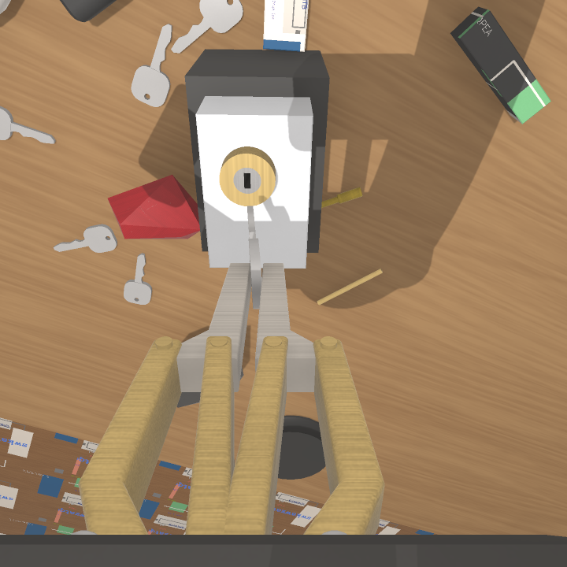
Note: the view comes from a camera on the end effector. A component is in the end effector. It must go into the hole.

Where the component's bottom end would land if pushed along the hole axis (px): (253, 181)
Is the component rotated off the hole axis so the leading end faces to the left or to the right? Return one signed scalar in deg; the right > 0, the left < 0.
-7
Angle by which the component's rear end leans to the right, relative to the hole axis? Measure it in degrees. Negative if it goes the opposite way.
+7
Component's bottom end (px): (250, 207)
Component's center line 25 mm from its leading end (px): (253, 245)
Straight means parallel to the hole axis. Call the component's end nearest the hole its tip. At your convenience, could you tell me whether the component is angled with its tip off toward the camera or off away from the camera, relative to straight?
Toward
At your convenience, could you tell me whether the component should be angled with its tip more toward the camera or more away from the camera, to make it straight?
Away
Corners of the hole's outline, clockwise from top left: (243, 173), (250, 173), (250, 188), (244, 188)
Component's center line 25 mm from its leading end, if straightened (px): (246, 236)
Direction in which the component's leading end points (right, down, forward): [-0.10, -0.72, 0.69]
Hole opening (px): (247, 180)
